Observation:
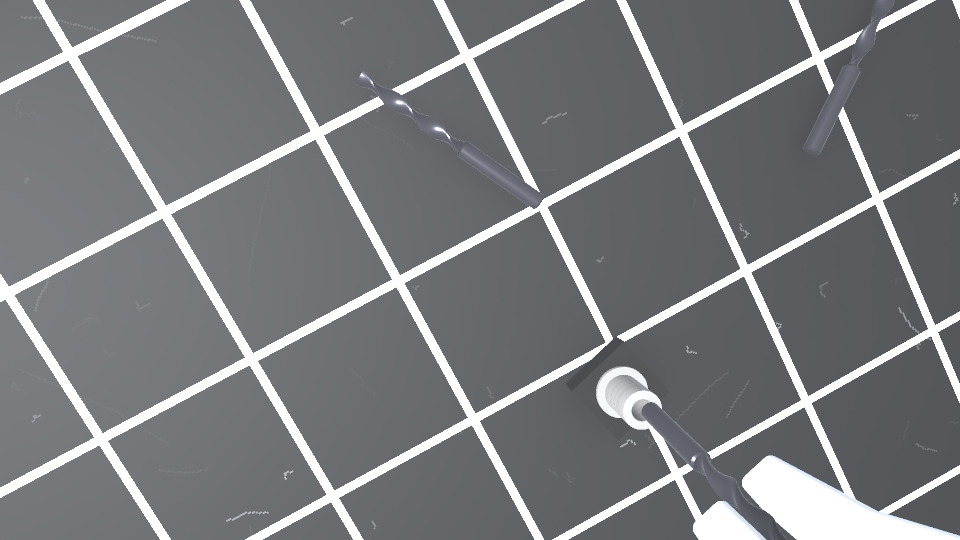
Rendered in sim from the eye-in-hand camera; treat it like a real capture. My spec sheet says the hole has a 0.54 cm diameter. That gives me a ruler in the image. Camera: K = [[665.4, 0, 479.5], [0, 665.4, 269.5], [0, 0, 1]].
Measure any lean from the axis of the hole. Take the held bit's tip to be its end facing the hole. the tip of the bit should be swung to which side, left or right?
right
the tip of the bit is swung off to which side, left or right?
left
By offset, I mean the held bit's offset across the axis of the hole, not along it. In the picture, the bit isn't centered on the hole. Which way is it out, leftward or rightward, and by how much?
Rightward, 2 mm
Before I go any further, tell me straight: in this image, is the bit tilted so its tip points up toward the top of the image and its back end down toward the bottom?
Yes
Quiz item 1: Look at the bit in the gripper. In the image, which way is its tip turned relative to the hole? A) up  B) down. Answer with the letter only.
A
